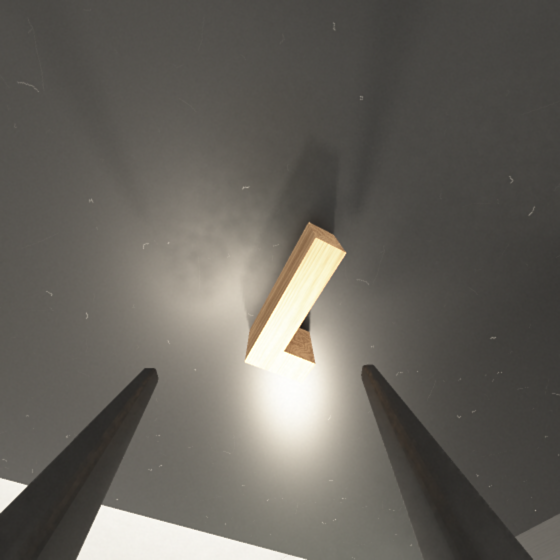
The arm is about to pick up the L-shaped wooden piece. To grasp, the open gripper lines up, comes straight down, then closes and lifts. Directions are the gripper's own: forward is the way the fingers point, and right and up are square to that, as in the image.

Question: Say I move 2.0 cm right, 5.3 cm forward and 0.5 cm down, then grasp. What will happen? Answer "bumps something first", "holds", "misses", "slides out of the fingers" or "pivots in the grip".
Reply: holds
